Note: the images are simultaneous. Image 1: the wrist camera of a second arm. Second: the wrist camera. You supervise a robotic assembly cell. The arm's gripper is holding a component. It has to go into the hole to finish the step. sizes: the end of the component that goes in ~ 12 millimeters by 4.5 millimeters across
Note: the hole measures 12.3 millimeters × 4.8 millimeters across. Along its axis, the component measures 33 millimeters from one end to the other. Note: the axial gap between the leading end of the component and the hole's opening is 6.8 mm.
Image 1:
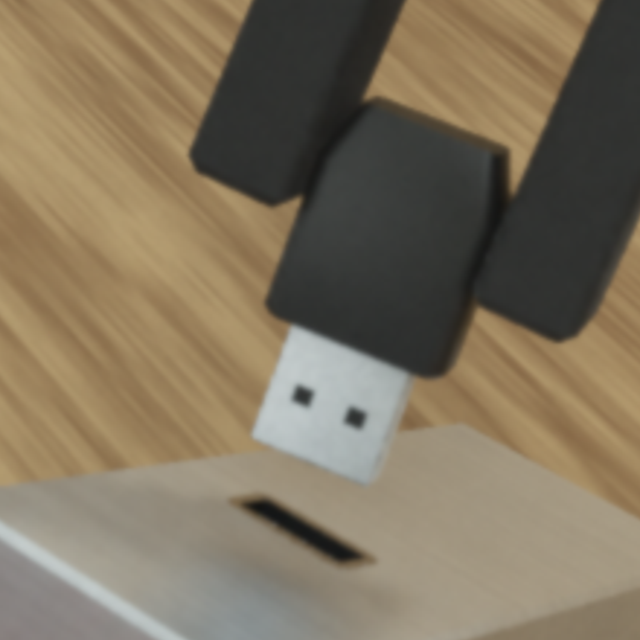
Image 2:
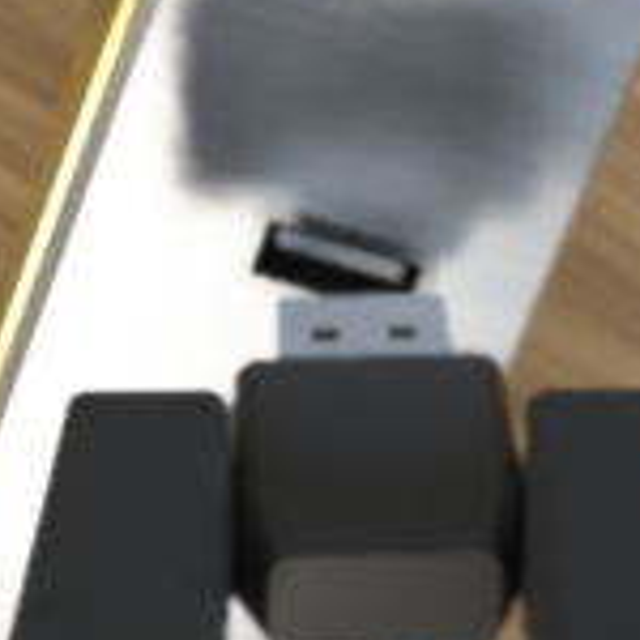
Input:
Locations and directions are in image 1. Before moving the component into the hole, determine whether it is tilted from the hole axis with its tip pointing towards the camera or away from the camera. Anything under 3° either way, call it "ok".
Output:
ok
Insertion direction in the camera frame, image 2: [-0.07, -0.29, 0.95]
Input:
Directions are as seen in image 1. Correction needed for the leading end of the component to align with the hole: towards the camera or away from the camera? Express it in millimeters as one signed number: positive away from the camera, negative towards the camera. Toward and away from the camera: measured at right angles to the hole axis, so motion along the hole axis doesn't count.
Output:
-0.8
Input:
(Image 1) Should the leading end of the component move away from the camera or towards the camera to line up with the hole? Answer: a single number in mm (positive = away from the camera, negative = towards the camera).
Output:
-0.8
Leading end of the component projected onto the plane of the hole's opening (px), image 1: [290, 523]
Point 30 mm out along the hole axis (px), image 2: [353, 498]
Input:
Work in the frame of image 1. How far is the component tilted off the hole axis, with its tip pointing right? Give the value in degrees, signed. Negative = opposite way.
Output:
0
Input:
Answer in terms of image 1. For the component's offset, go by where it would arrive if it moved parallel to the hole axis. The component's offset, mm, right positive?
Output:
-1.3 mm
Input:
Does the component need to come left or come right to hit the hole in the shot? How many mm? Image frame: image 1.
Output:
Right, 1.3 mm
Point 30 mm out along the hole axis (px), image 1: [412, 234]
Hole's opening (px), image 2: [336, 269]
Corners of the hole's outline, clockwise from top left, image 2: [268, 217], [425, 266], [403, 321], [246, 273]
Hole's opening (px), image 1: [302, 530]
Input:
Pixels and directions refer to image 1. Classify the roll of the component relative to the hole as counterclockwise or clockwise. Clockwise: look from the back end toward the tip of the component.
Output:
Counterclockwise
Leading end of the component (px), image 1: [314, 457]
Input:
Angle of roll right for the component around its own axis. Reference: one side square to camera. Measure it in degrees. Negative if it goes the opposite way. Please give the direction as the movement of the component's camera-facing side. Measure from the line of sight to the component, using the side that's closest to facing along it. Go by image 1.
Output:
-9
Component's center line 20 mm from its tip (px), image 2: [373, 477]
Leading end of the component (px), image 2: [359, 322]
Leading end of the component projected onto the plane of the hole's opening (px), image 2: [355, 277]
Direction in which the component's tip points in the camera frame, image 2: [-0.07, -0.29, 0.95]
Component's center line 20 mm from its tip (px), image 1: [388, 260]
